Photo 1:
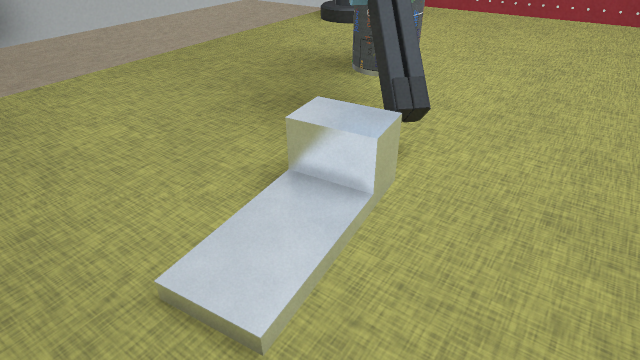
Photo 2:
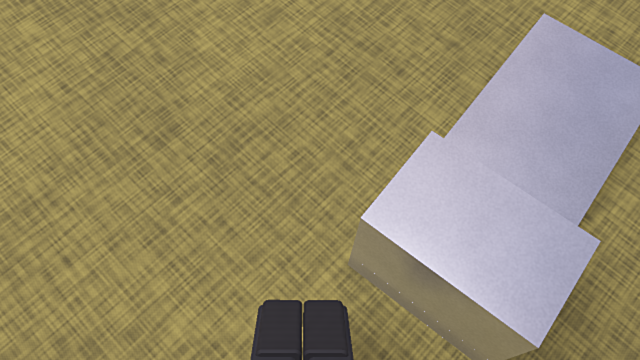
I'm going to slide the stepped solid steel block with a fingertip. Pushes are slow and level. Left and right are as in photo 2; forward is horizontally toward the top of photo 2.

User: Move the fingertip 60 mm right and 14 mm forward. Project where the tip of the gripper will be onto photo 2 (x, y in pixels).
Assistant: [525, 284]

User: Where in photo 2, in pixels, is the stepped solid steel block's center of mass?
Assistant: [496, 199]

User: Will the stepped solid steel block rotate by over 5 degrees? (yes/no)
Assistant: yes
